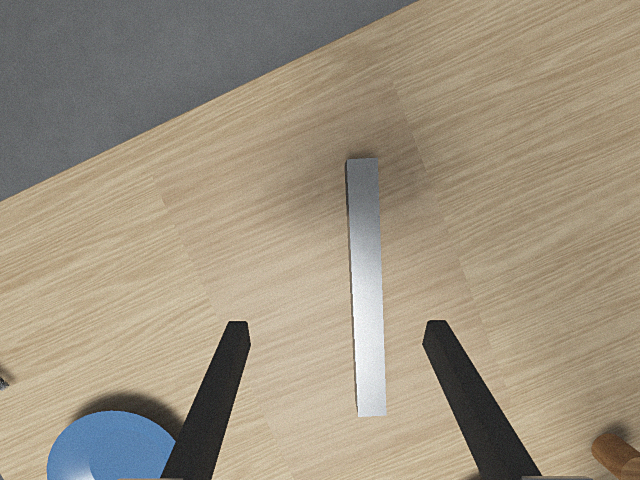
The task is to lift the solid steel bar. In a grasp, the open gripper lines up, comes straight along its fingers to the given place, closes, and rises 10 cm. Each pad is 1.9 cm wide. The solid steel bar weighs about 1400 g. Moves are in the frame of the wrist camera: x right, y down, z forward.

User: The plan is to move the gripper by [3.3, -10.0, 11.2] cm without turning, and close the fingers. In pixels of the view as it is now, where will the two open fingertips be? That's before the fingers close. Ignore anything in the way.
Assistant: [313, 191] and [412, 191]

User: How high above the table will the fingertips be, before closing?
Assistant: 1.8 cm

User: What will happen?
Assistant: It swings in the fingers, since they grip too far from its center of mass.
